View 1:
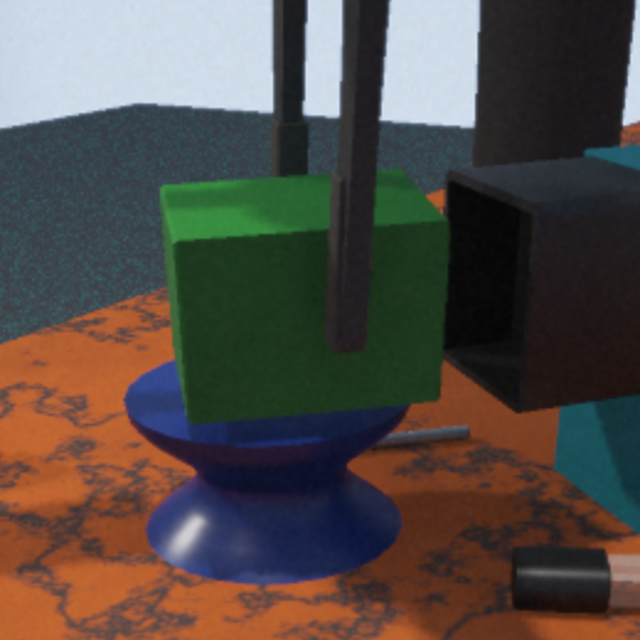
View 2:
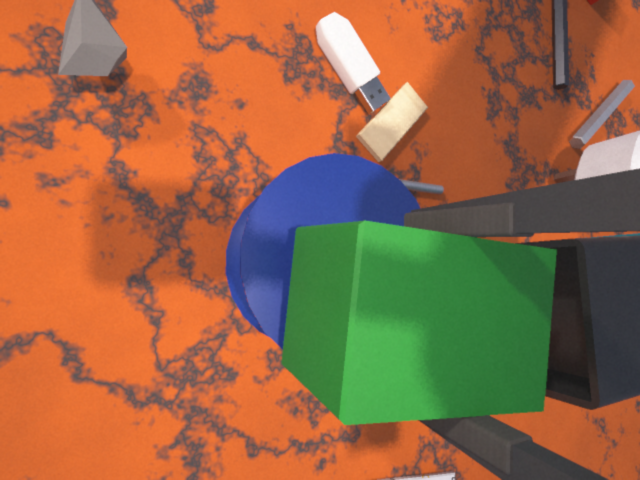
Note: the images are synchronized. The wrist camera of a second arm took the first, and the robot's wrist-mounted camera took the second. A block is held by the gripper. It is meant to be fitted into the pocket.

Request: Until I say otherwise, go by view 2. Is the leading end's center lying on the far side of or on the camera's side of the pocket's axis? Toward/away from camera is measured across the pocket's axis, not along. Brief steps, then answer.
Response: View 2: leading end at [490, 316], pocket at [518, 316]
View 1: leading end at [422, 282], pocket at [482, 289]
Let g be the gap along the axis, d the offset away from view 2's camera, and s the offset downward in view 2
s ≈ -1.2 mm
In view 2 it looks 7.5 mm out along the axis: 0.66 g + 0.75 d = 7.5
In view 1 it looks -3.1 mm across the axis (down is positive): 1.0 d + 0.1 s = -3.1
Solving: g = 14.7 mm, d = -3.0 mm
So: Camera's side
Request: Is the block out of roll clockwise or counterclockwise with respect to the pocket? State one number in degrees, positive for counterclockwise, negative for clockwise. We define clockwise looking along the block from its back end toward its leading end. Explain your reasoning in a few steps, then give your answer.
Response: Across its leading end, its midline runs from [484, 381] to [495, 251]
Matched to the pocket, that would run from [488, 383] to [491, 251]
So it's rolled about 5° clockwise
So: -5
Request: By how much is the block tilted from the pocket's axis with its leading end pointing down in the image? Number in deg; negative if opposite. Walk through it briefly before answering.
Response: Leading end at [490, 316]
50 mm back along its center line: [341, 307]
If it were straight, that would be at [342, 337]
The difference has a component of 29.0 px up in the image
At about 4.03 px/mm, that's 29.0 / 4.03 = 7.2 mm
Its back end leans asin(7.2 / 50) = 8° that way, so its leading end points down in the image
So: 8
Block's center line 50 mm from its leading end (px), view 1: [207, 300]
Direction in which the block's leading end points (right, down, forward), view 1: [0.99, -0.11, 0.11]
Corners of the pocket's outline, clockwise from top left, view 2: [465, 253], [576, 246], [591, 402], [474, 368]
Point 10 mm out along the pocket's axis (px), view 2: [495, 319]
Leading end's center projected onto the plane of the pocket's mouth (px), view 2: [525, 311]
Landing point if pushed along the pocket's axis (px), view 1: [480, 275]
